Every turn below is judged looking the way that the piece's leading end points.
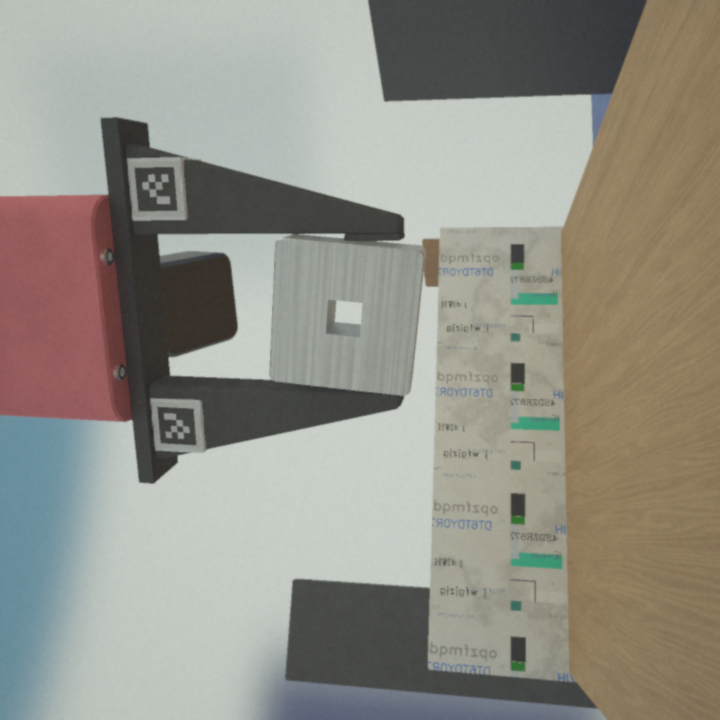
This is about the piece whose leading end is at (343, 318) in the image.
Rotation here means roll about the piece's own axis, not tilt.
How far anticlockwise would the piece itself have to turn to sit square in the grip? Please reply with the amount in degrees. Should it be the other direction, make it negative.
-5.4
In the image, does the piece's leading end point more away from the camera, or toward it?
Toward
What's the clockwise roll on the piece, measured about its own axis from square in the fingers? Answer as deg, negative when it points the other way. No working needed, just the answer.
-5.4
